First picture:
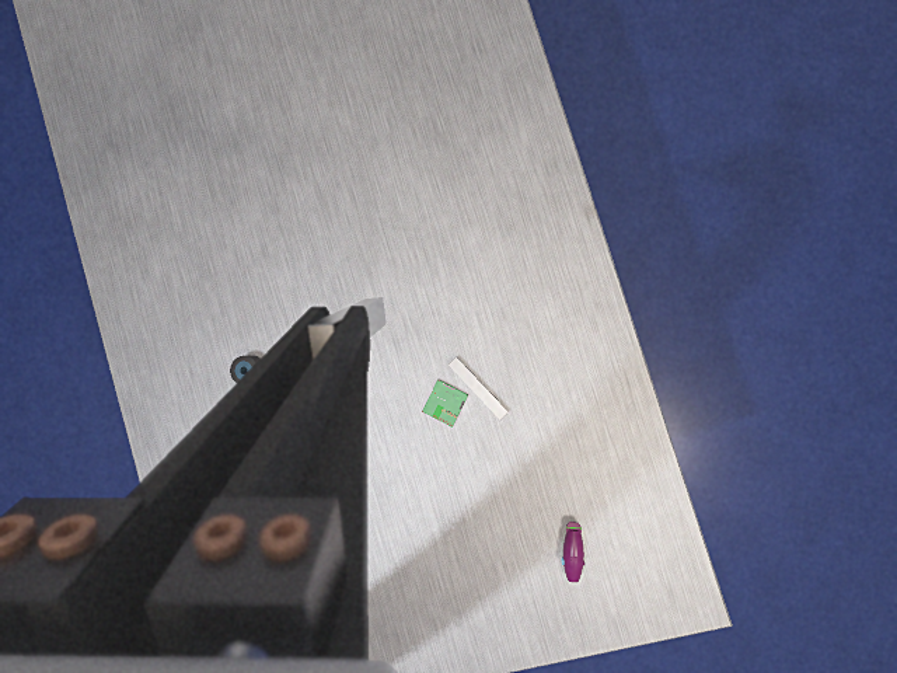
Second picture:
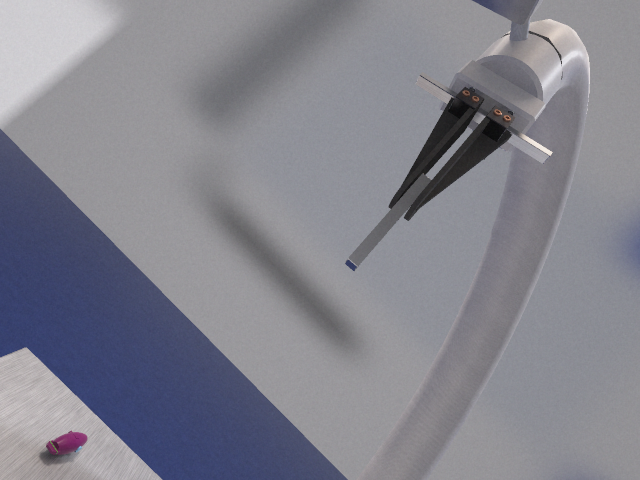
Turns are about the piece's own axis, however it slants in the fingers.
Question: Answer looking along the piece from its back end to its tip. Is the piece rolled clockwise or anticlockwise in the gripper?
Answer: anticlockwise

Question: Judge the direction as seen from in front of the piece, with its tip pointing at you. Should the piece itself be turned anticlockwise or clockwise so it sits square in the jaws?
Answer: anticlockwise

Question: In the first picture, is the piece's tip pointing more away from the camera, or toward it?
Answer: away

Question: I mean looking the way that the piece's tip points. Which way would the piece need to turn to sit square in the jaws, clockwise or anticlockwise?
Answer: clockwise
